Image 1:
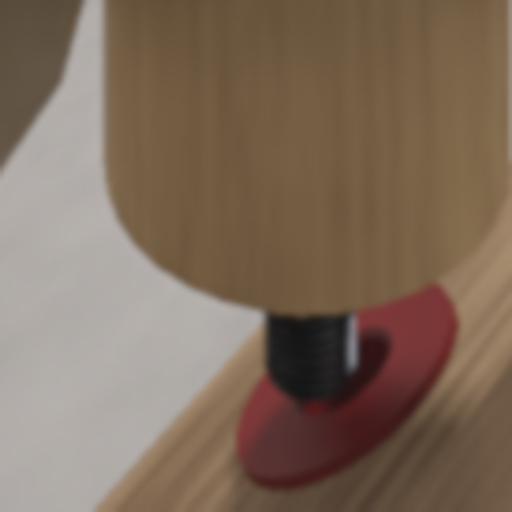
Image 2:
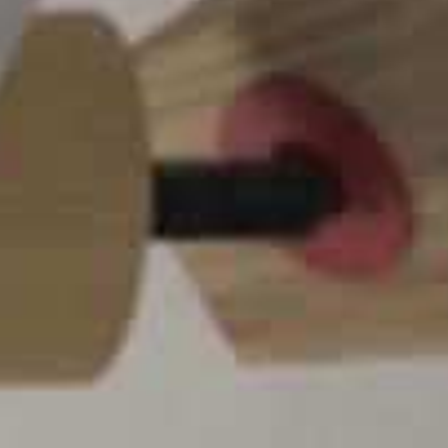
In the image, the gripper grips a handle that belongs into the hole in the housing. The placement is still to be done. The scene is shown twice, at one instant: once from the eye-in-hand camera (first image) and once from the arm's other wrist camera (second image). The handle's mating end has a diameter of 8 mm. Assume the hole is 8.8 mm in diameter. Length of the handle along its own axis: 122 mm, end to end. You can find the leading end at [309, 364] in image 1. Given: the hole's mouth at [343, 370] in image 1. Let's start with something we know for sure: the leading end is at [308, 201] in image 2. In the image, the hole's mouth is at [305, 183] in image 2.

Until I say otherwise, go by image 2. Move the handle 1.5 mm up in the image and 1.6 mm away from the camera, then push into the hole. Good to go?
Not yet. Swing the handle's tail end 34 deg down in the image, pivoting on its leading end. Then make that move, and slide it straight in.
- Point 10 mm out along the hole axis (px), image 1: [286, 264]
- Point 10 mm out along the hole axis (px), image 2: [229, 239]
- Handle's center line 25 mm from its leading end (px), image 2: [45, 201]
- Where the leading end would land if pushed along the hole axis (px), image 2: [324, 189]
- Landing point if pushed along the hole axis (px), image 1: [321, 387]
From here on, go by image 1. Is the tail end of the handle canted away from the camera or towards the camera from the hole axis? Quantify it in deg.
Towards, 27 deg
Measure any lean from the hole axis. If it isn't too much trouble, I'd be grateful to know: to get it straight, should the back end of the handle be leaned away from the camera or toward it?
Away
